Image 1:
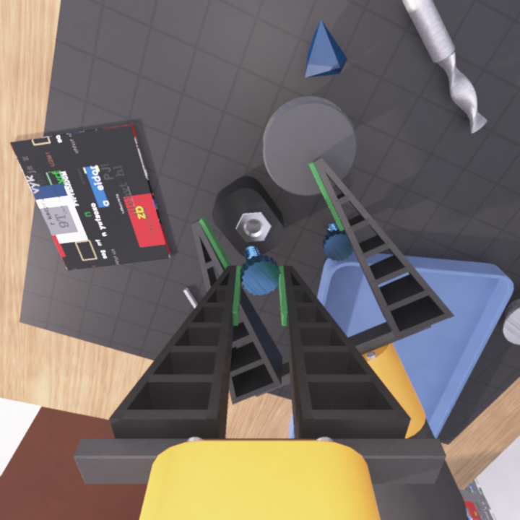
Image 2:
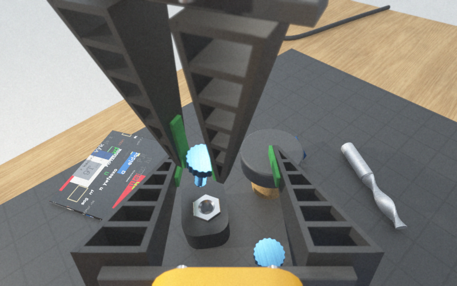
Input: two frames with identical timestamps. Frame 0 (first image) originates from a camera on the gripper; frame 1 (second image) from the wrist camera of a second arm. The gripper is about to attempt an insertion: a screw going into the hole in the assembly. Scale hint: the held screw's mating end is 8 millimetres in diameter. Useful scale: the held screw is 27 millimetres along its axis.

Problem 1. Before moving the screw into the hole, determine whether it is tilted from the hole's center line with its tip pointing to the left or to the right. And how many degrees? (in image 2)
Left, 10°
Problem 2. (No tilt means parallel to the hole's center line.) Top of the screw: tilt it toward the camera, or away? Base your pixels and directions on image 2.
Away
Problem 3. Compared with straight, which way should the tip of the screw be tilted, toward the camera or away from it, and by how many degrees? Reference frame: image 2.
Toward the camera, 7°
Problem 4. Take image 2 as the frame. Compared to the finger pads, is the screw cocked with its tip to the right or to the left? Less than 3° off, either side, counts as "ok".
Left
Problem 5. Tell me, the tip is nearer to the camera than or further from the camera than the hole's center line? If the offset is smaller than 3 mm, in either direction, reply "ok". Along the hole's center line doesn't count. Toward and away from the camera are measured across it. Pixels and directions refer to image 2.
ok
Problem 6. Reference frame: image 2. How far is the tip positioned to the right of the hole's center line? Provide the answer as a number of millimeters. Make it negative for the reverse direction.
-0.7
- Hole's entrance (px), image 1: x=253, y=227
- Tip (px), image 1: x=251, y=252
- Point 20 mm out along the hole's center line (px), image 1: x=253, y=243
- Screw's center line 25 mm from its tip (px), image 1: x=260, y=276
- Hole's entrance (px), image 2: x=206, y=206
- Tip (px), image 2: x=200, y=182
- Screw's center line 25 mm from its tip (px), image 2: x=203, y=159
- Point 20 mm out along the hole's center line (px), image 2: x=203, y=191
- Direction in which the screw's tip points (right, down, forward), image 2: [-0.14, 0.62, 0.77]
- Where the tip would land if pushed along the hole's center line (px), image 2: x=205, y=206
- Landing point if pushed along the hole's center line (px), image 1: x=252, y=227
